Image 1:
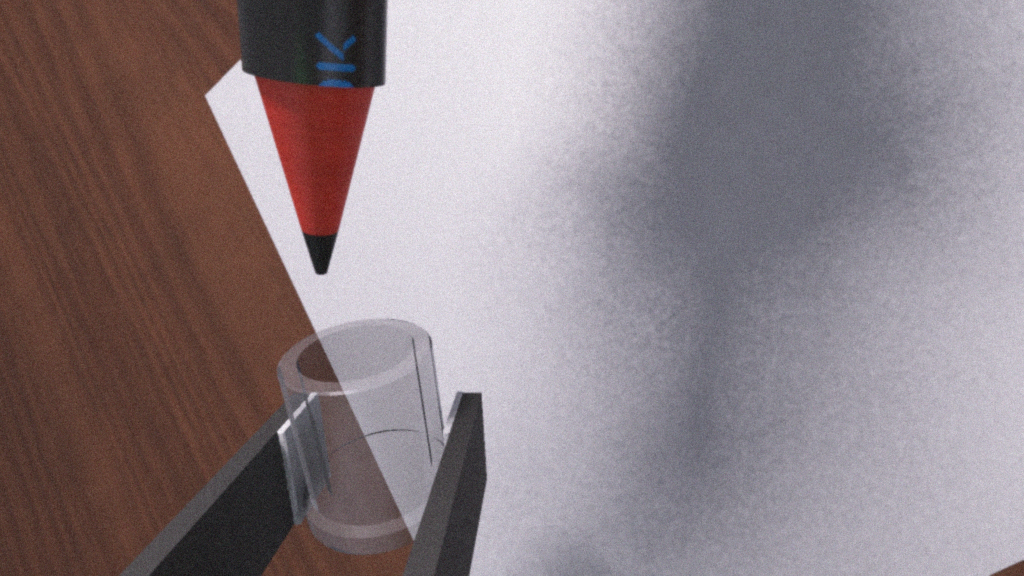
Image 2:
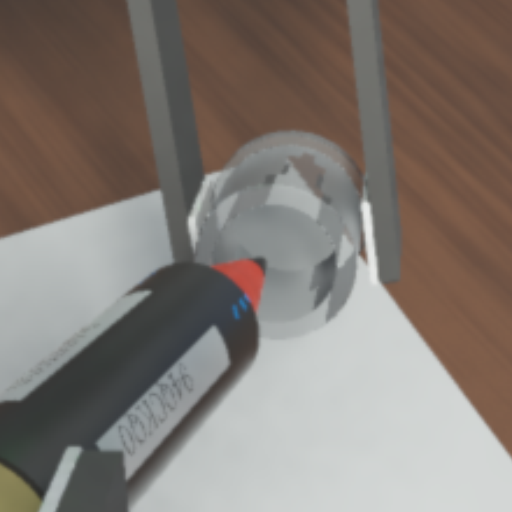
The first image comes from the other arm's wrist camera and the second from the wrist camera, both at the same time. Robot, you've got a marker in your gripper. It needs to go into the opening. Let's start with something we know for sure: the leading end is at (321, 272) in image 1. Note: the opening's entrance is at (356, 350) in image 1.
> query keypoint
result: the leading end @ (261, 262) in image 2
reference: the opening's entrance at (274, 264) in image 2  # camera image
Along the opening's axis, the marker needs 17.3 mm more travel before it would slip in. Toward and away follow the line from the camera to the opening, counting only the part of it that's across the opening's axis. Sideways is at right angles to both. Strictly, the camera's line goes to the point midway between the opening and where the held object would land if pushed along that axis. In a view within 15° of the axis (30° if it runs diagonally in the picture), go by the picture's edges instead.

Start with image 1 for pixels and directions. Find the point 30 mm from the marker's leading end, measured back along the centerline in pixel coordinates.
(316, 66)

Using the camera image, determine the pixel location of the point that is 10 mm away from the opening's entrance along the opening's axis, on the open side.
(346, 299)

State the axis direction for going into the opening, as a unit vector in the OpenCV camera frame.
[0.07, 0.92, 0.39]

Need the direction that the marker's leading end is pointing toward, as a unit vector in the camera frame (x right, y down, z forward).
[-0.13, 0.89, 0.43]

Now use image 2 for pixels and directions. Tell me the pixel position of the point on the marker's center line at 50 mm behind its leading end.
(127, 392)

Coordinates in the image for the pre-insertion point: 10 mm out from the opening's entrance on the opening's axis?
(268, 284)

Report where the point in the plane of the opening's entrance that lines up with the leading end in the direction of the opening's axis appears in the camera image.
(273, 228)

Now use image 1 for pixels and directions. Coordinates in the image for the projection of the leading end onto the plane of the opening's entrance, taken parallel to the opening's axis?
(341, 369)

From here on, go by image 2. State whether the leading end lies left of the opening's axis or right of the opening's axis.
left

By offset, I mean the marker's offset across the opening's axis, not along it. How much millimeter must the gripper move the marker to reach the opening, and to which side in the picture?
2 mm to the right

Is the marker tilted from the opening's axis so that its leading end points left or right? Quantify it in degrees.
right, 11°

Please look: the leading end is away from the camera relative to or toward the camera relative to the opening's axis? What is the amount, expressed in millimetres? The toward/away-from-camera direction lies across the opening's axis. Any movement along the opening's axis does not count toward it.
toward, 6 mm

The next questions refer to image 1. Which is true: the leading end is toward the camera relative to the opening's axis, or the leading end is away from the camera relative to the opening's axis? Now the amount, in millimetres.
toward, 5 mm
